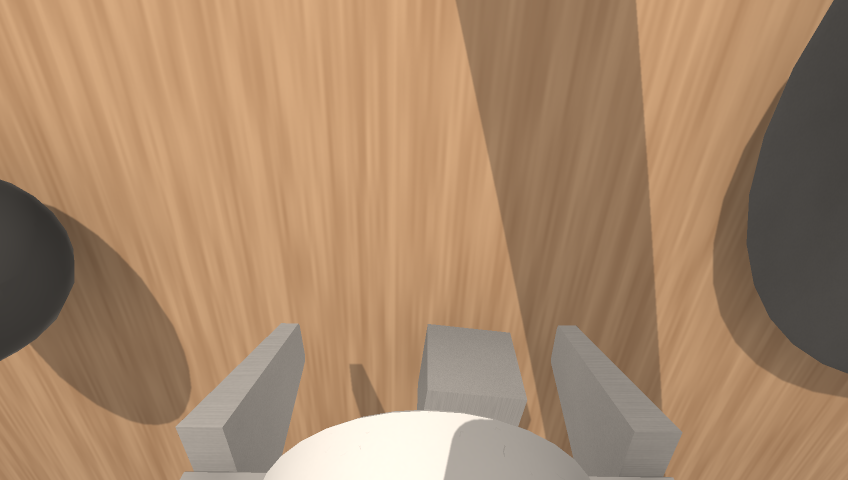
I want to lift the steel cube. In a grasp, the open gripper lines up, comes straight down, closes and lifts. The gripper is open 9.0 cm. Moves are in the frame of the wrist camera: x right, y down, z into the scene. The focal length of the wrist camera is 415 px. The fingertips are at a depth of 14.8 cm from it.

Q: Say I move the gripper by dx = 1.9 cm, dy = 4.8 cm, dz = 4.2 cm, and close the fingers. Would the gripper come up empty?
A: No.
